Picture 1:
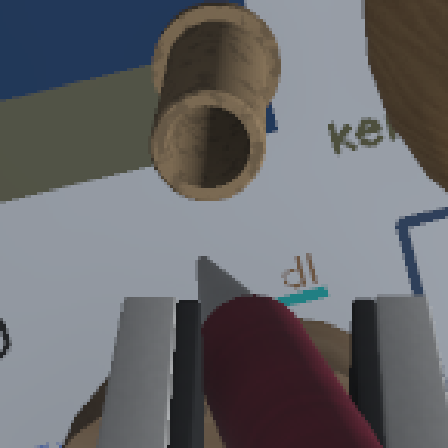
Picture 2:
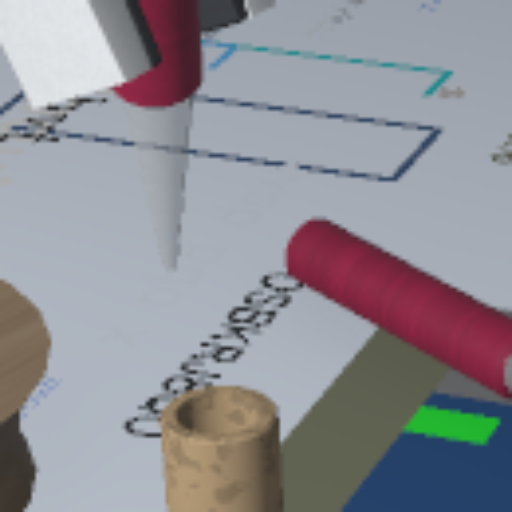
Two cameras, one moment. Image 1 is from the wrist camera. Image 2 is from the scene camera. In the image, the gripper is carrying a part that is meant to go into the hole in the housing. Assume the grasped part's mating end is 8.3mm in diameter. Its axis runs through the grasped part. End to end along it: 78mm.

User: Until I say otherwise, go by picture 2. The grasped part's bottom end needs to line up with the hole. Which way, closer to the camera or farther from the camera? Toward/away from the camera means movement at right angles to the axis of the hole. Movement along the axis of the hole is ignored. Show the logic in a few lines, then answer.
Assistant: Picture 2: tip at (170, 266), hole at (219, 412)
Picture 1: tip at (202, 263), hole at (207, 147)
Let g be the gap along the axis, d the offset away from picture 2's camera, and s the offset to the right in picture 2
s ≈ -4.6 mm
In picture 2 it looks 17.6 mm out along the axis: 0.87 g + 0.49 d = 17.6
In picture 1 it looks 1.0 mm across the axis (right is positive): -0.68 d - 0.74 s = 1.0
Solving: g = 18.2 mm, d = 3.5 mm
=> Closer

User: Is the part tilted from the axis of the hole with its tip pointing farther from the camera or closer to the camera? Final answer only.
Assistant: Farther
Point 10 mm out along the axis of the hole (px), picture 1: (203, 181)
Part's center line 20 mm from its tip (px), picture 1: (234, 323)
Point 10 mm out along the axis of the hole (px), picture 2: (214, 338)
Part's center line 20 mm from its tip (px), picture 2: (160, 134)
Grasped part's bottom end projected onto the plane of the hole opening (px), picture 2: (179, 400)
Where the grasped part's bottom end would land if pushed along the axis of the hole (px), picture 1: (210, 193)

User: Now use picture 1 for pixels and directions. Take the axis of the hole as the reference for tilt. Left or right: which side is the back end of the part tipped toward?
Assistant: Right

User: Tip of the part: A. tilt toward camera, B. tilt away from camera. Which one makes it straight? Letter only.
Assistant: A

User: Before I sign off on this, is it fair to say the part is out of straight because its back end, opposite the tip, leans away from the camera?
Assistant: No
